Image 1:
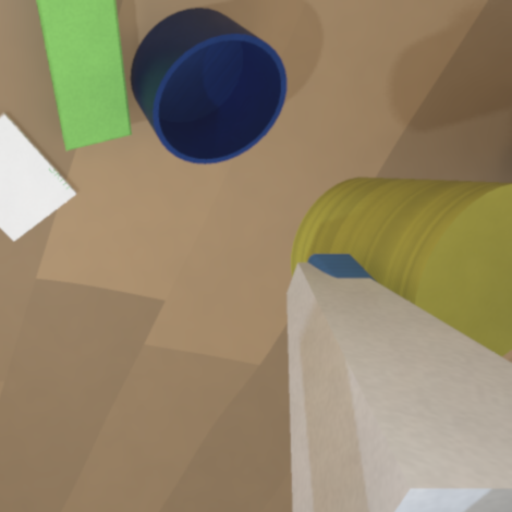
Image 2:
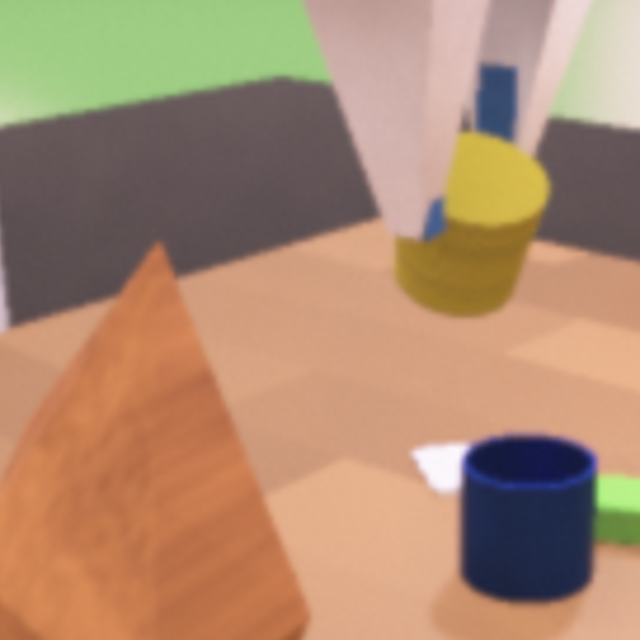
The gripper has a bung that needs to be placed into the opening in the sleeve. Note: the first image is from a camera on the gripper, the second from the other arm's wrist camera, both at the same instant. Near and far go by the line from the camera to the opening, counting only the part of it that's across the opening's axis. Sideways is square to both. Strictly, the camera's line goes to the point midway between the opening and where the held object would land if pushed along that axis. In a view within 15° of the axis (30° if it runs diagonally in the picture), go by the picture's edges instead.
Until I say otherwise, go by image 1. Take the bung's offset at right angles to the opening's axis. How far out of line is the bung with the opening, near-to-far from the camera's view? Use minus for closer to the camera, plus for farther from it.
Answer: +16.8 mm
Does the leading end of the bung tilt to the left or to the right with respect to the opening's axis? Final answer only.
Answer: left
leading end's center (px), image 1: (347, 246)
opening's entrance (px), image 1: (219, 103)
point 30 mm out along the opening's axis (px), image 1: (271, 159)
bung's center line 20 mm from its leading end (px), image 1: (463, 275)
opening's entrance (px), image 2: (529, 459)
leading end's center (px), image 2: (454, 275)
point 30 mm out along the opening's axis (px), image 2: (532, 322)
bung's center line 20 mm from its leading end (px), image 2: (472, 193)
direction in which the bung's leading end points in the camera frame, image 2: [-0.18, 0.69, 0.70]
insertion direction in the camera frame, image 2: [-0.01, 0.93, 0.38]
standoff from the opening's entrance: 41.4 mm
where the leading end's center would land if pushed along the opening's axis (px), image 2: (454, 471)
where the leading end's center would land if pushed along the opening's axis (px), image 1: (260, 151)
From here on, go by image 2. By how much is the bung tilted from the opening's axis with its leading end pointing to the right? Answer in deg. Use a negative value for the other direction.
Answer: -10
